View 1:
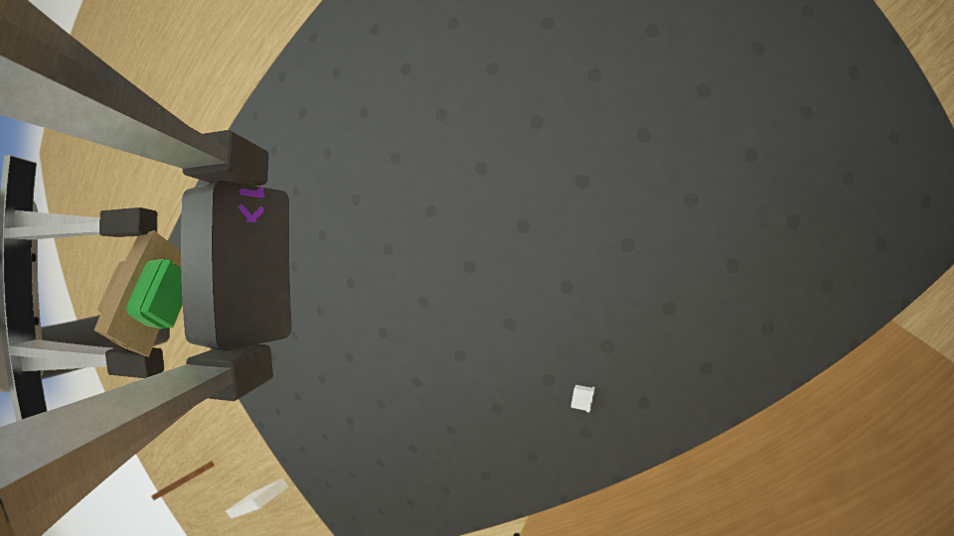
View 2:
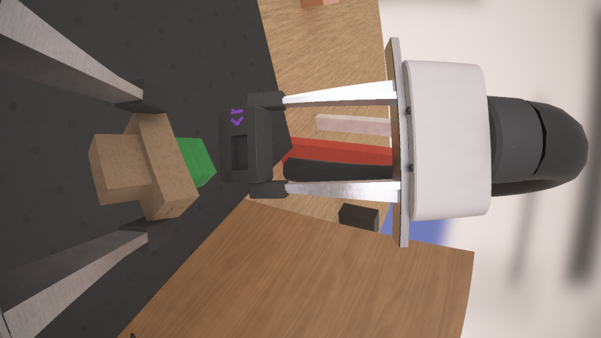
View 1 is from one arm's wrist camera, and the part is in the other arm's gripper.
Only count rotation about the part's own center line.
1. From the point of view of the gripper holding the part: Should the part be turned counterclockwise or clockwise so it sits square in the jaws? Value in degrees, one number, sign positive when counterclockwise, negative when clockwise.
-32

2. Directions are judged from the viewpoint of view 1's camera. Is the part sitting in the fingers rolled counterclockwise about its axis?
no

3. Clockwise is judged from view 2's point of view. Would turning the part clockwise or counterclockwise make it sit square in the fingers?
clockwise

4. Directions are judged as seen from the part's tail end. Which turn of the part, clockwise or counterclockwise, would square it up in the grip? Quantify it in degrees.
clockwise, 32 degrees
